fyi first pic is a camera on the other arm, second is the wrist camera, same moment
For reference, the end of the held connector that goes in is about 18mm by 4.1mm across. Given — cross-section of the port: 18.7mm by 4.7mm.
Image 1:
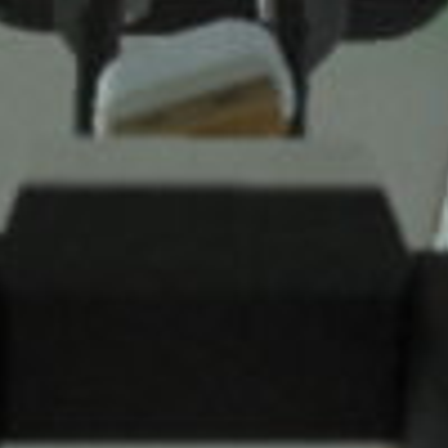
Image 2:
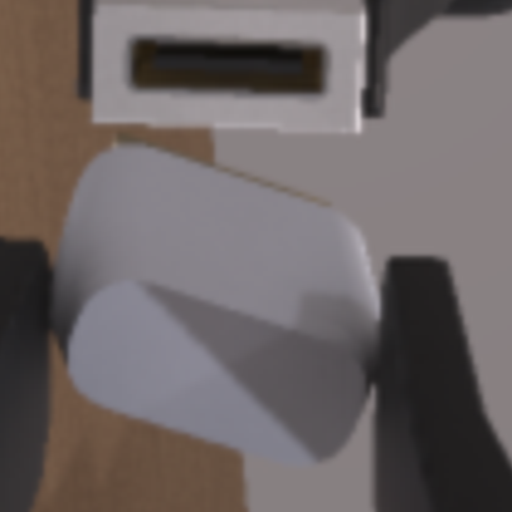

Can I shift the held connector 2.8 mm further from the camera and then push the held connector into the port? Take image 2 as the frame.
Not yet. That move goes the wrong way. Tilt the held connector's tail end 3° to the left, pivoting on its leading end. Turn it 18° anticlockwise, as seen from its tail end. Shift the held connector 2.8 mm nearer to the camera. Then slide it straight in.
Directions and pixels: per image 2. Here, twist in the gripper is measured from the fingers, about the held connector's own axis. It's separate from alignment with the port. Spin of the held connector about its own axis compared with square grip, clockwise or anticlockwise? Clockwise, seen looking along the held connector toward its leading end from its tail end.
Clockwise
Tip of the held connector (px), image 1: [199, 141]
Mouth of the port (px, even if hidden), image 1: [201, 208]
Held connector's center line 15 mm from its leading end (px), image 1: [193, 95]
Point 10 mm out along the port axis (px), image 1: [201, 162]
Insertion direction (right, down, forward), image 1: [0.06, 0.16, -0.99]
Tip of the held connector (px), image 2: [217, 189]
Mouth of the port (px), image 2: [227, 67]
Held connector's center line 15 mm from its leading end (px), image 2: [217, 276]
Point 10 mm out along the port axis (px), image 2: [223, 100]
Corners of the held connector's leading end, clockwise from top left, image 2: [117, 129], [332, 202], [314, 248], [100, 177]
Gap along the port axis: 23.2 mm
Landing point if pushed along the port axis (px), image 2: [227, 96]
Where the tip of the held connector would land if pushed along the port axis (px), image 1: [199, 241]
